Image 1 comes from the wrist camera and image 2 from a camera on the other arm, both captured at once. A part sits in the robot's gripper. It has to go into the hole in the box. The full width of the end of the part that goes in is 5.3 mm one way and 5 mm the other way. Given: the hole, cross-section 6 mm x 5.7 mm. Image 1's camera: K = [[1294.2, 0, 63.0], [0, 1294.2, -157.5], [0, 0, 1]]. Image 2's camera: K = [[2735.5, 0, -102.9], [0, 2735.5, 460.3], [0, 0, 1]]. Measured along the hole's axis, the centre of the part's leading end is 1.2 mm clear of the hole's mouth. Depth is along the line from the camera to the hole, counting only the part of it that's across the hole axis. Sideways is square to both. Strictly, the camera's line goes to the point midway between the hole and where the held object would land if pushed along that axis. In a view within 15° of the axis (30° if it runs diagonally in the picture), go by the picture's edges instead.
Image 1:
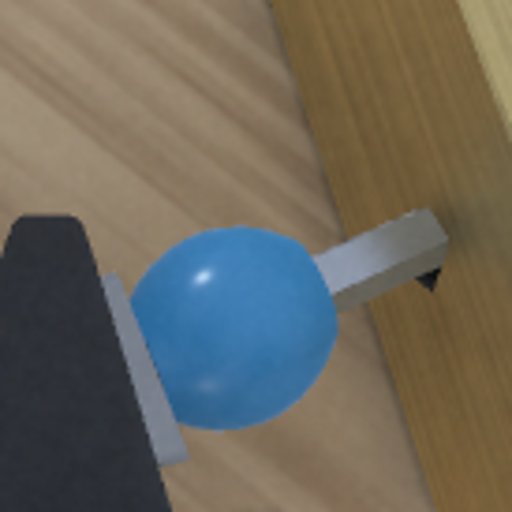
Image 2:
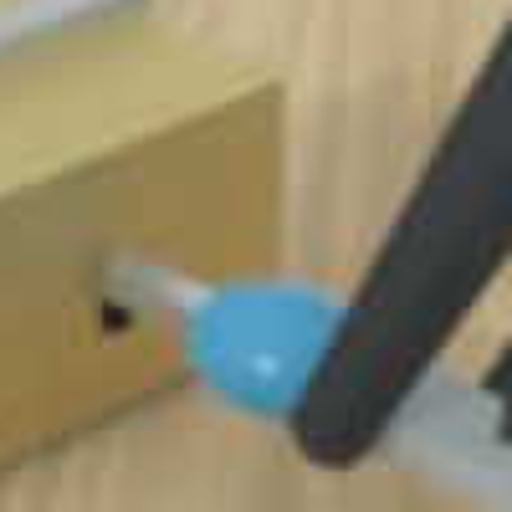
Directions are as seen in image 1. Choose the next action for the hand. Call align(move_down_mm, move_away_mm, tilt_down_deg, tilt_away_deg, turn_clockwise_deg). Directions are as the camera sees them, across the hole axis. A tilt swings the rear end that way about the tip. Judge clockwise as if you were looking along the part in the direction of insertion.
align(1.3, 4.9, -7, -6, 0)
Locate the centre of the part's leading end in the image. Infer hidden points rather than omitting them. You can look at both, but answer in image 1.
[431, 233]
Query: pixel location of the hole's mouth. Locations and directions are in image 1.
[419, 253]
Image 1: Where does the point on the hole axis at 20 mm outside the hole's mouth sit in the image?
[230, 309]
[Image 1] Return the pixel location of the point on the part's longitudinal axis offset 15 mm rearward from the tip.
[288, 298]
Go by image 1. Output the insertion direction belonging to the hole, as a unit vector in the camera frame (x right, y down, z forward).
[0.92, -0.12, 0.38]
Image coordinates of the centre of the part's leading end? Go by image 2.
[116, 274]
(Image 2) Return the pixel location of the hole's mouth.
[119, 307]
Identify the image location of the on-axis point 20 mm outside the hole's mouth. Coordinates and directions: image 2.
[259, 375]
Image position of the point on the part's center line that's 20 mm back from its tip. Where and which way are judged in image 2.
[274, 348]
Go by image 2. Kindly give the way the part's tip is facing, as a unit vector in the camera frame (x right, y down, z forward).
[-0.73, -0.40, 0.55]
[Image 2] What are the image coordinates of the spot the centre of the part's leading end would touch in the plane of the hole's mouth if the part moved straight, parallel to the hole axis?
[108, 270]
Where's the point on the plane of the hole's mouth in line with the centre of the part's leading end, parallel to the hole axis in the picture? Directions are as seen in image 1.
[442, 230]
